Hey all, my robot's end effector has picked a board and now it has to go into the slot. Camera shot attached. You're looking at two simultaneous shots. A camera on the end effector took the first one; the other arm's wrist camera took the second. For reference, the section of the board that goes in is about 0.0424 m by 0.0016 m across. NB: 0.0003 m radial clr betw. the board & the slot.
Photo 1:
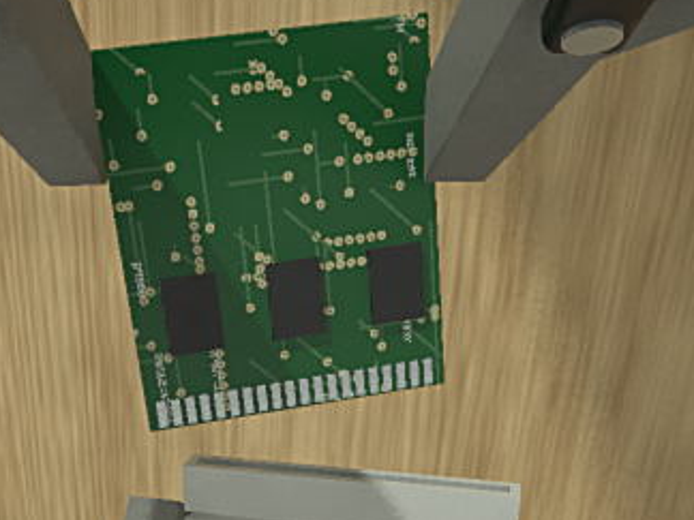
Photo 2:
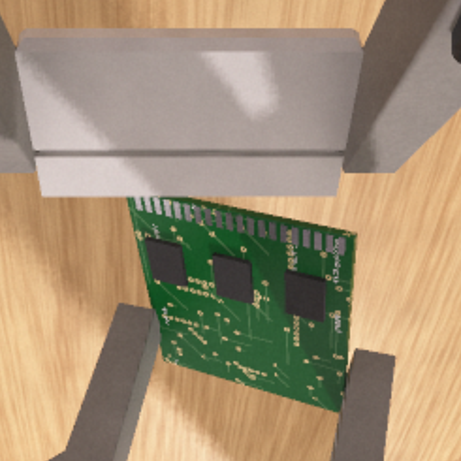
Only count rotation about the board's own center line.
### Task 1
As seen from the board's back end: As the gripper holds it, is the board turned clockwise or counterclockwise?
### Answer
counterclockwise

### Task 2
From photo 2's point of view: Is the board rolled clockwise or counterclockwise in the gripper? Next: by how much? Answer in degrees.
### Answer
clockwise, 11 degrees
